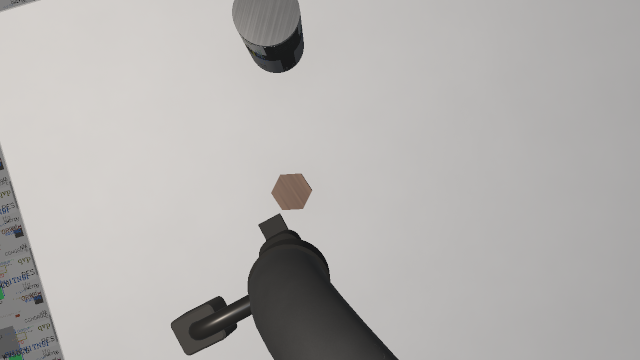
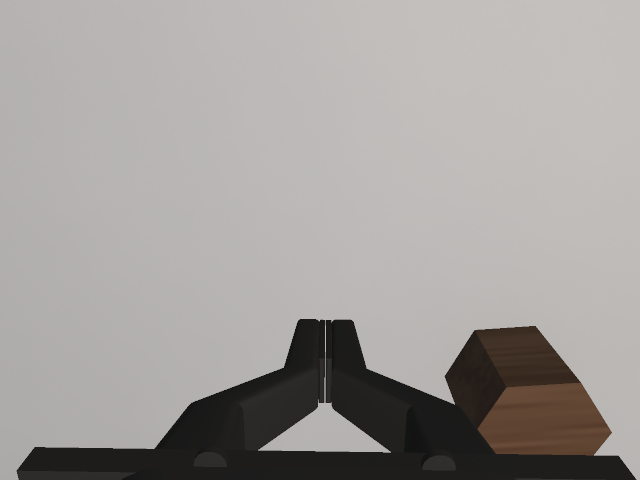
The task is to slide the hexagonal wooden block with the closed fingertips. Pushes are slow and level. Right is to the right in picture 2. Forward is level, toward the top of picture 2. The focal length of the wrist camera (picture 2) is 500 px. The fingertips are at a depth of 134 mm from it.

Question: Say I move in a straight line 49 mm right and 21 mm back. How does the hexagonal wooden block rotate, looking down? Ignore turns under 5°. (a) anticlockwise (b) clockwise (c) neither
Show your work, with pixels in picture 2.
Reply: The push goes from [325, 339] to [501, 408].
In picture 2, it goes mostly right.
The center of mass is at [519, 401]. Projected to the push's height, it's at [531, 422].
The push's line passes through the center of mass.
Pushing right, through the center of mass, slides it with almost no turn.
Answer: c
